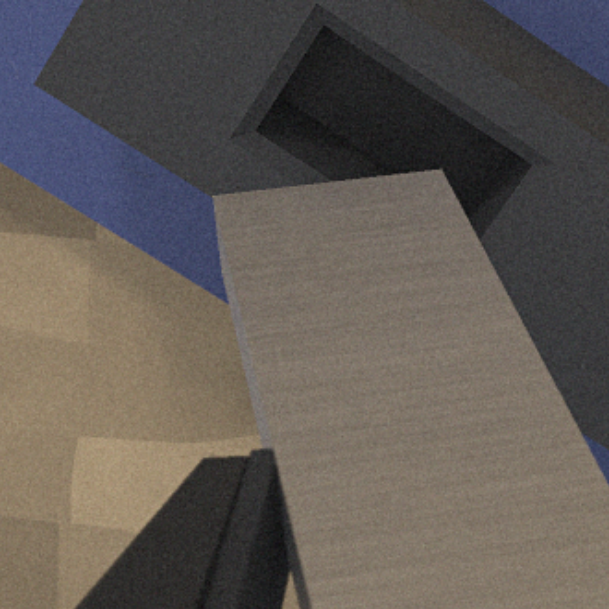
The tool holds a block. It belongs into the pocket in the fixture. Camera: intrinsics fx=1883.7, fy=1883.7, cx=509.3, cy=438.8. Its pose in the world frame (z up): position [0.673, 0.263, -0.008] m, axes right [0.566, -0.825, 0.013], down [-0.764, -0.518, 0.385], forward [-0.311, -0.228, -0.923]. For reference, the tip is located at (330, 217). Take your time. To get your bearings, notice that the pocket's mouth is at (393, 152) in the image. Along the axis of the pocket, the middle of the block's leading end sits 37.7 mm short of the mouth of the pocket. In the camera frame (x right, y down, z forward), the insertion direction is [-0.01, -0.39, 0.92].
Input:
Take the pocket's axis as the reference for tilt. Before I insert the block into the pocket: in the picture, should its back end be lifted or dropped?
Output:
Lifted
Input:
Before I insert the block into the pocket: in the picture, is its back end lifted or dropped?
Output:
Dropped
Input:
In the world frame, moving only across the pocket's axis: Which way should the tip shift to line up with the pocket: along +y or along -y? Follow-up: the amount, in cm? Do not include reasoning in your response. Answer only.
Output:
-y, 0.5 cm
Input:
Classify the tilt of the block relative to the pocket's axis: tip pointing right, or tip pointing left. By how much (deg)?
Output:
Left, 12.2°
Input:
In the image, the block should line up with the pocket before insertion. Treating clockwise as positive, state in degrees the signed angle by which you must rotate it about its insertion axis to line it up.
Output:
+37.2°
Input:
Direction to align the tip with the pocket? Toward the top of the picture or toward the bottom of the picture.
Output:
Down
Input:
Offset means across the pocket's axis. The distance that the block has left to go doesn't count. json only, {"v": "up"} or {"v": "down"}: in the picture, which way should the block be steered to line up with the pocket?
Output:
{"v": "down"}
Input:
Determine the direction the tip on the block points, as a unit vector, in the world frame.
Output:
[-0.02, 0.25, -0.97]
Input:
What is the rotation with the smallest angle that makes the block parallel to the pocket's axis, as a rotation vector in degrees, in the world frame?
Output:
[-14, -1, 0]
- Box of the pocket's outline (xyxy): [253, 28, 532, 270]
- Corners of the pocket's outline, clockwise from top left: (322, 28), (532, 169), (461, 270), (253, 135)
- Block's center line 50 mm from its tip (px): (429, 483)
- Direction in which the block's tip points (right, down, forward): [-0.22, -0.49, 0.84]
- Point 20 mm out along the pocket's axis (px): (385, 199)
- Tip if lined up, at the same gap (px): (376, 248)
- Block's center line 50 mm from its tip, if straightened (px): (278, 412)
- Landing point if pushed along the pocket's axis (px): (355, 126)
